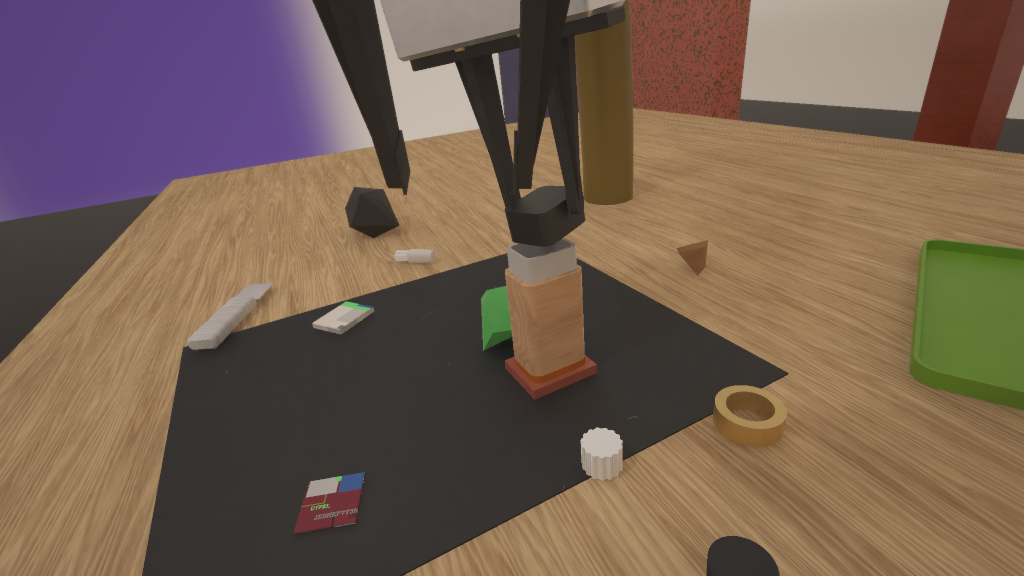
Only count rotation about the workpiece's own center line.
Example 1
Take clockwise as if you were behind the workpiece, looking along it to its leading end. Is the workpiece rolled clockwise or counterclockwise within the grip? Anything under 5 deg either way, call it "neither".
clockwise
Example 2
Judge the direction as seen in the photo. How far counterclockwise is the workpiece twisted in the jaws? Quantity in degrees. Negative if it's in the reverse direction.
-13
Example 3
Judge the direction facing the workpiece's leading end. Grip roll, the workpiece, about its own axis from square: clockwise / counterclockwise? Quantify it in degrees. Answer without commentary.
13 deg counterclockwise
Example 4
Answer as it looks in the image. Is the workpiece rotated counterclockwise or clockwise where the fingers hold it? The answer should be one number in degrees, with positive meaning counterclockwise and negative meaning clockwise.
-13
